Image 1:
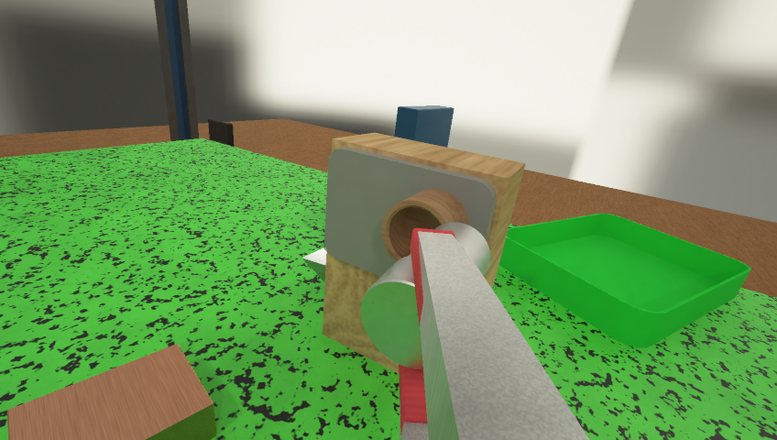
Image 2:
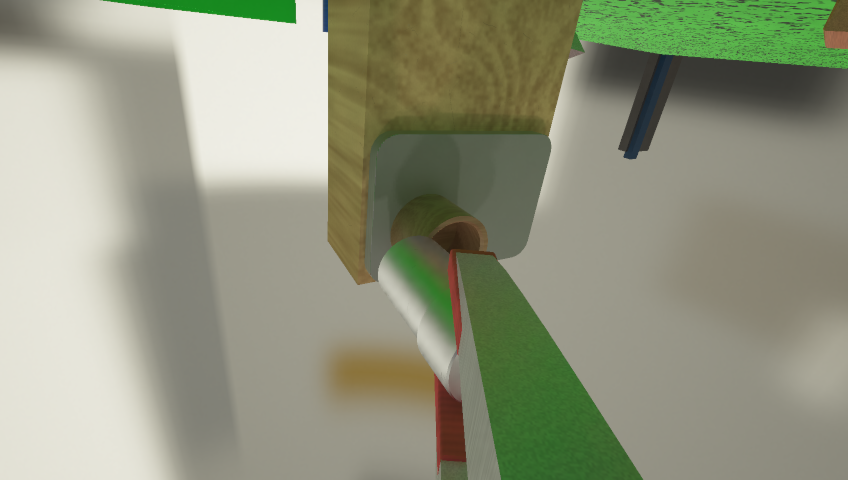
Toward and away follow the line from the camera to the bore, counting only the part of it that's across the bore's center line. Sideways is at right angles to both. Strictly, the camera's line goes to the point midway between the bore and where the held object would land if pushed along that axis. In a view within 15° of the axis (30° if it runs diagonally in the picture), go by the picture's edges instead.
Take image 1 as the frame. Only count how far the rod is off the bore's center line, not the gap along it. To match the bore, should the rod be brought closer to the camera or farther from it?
Farther
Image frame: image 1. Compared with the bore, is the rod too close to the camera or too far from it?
Too close
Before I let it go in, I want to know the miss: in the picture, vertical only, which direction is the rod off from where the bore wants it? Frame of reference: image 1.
Down
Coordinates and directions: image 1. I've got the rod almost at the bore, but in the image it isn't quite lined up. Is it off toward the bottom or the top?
bottom
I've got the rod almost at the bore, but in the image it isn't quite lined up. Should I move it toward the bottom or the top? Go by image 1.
top
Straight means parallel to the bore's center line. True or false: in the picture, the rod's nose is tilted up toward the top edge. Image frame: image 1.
True
